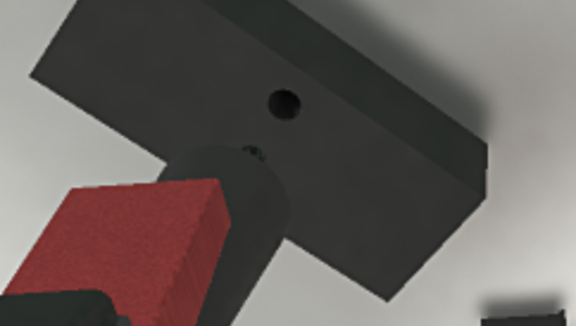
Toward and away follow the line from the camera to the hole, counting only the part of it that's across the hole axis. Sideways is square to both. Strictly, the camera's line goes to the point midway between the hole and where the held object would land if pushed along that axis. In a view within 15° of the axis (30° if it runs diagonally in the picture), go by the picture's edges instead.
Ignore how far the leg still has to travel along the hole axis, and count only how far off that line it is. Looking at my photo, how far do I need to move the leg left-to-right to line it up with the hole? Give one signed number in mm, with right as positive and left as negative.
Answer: +2 mm

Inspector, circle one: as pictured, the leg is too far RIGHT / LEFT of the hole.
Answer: Left

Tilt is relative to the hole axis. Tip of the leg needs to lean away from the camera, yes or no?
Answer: No

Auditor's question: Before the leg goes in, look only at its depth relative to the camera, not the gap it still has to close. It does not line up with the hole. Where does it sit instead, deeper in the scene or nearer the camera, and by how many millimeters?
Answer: Nearer the camera, 2 mm

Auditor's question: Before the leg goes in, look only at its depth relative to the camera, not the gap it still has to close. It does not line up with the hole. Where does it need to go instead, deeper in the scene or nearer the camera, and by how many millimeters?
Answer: Deeper in the scene, 2 mm

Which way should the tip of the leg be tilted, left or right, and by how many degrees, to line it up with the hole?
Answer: Left, 3 degrees

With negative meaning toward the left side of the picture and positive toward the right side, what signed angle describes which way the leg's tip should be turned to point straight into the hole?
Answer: -3°
